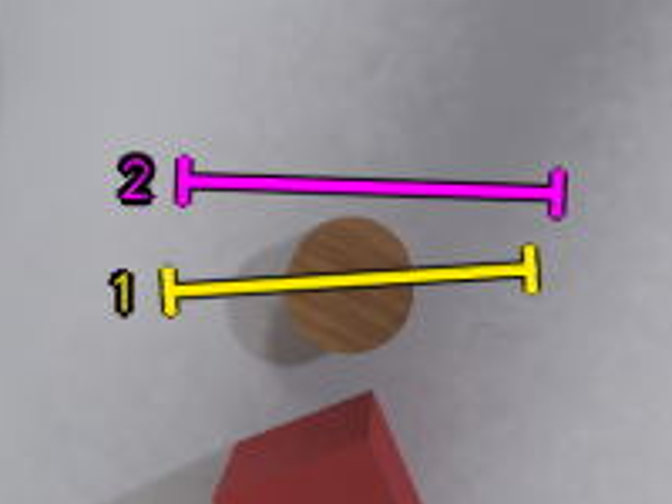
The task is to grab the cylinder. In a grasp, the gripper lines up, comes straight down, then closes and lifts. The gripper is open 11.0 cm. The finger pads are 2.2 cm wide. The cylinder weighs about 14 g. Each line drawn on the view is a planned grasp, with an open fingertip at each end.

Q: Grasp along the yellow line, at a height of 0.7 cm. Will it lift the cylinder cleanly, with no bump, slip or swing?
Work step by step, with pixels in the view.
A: Open fingertips: (169, 291) and (530, 269)
Way in: clear.
The fingers overlap it by 1.4 cm from their tips.
Width at the pads: 3.7 cm
Once gripped, the pads press on it head-on.
Weight: about 14 g
Center of mass: (350, 284), 0.1 cm horizontally from the middle of where it's gripped
The pads can hold that.
Answer: Yes
